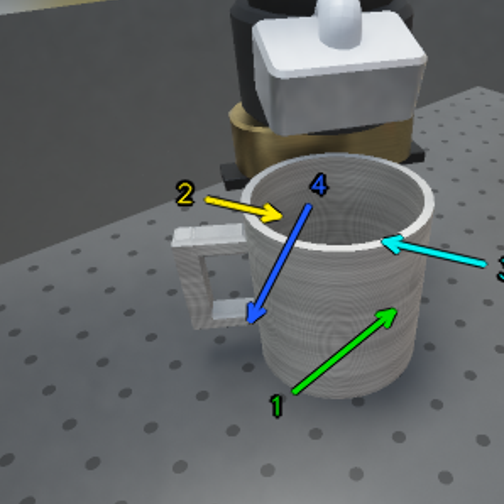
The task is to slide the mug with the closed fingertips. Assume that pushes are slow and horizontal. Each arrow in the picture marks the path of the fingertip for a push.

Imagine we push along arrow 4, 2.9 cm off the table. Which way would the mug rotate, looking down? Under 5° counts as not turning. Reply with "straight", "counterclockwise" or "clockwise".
counterclockwise
